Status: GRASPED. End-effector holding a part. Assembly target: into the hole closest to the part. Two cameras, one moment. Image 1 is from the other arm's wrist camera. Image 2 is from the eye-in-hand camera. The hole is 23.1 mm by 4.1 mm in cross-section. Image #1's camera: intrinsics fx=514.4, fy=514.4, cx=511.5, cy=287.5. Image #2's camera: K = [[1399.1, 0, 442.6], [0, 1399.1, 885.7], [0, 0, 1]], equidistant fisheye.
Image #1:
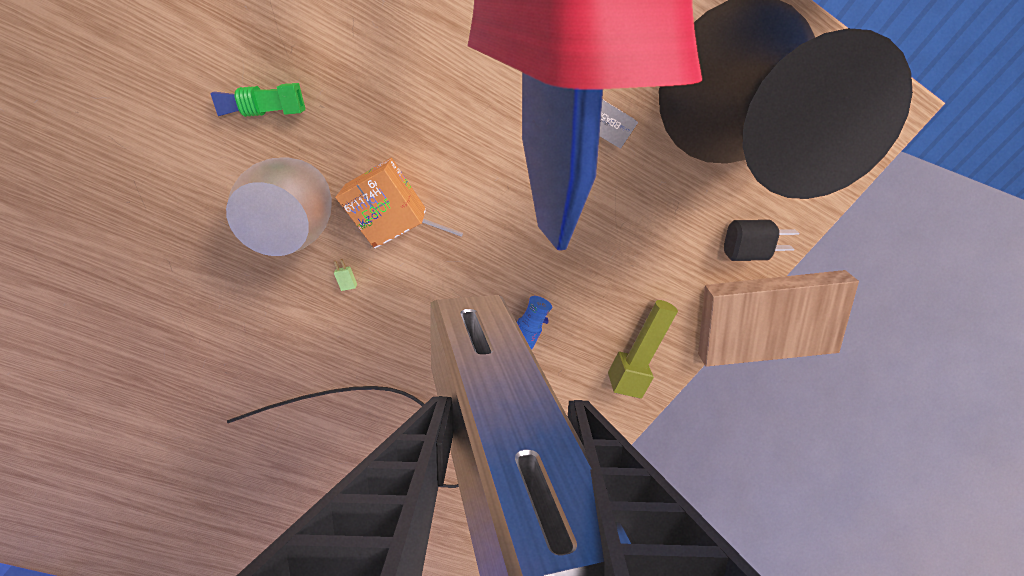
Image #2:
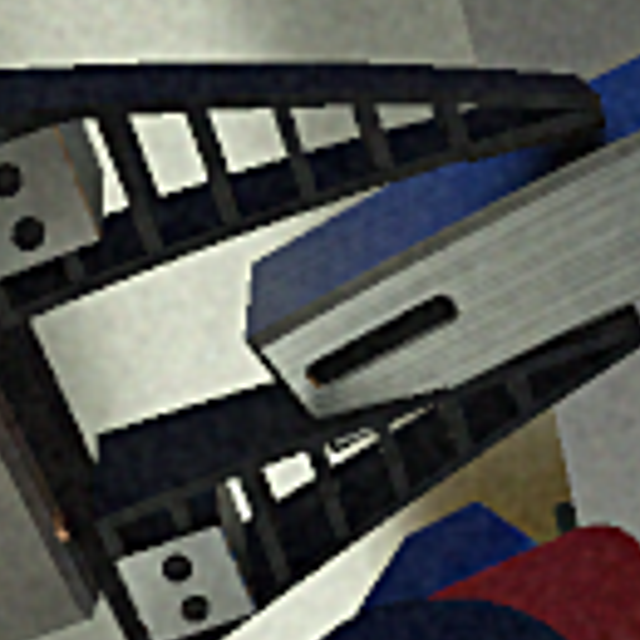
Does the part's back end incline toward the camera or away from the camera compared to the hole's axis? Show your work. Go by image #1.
If it were straight, the part would be seen about 69° from end-on
It's seen about 65° from end-on
Its back end leans 69 - 65 = 4° toward the camera, so its tip points away from the camera
So: toward
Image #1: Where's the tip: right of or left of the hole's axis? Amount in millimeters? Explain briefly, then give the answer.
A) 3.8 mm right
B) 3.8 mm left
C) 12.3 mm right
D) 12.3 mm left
Tip at (551, 236), hole at (543, 497)
Gap along the axis ≈ 50.2 mm
Pushed straight in, it lands at (526, 469)
Its miss has a component of 19.8 px left
Scale that way ≈ 5.15 px/mm
Offset = 19.8 / 5.15 = 3.8 mm
So: B
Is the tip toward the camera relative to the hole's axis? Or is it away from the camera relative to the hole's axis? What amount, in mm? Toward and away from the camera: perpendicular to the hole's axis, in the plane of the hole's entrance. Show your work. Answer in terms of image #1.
Image #1: tip at (551, 236), hole at (543, 497)
Image #2: tip at (444, 523), hole at (381, 342)
Let g be the gap along the axis, d the offset away from image #1's camera, and s the offset to the right in image #1
s ≈ -3.8 mm
In image #1 it looks 37.4 mm out along the axis: 0.66 g + 0.76 d + 0.02 s = 37.4
In image #2 it looks 5.8 mm across the axis (right is positive): 1.0 d + 0.08 s = 5.8
Solving: g = 49.8 mm, d = 6.1 mm
So: away, 6.1 mm
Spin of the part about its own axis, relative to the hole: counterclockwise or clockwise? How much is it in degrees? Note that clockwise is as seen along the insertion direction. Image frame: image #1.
0°
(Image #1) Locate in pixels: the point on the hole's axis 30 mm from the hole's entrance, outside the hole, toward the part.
(560, 368)
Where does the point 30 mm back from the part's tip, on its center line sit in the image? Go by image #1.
(560, 20)
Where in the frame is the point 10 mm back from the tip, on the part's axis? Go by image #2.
(444, 574)
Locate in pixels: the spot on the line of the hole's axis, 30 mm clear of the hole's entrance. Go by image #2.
(388, 458)
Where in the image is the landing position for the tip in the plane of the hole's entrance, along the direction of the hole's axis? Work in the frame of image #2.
(420, 313)
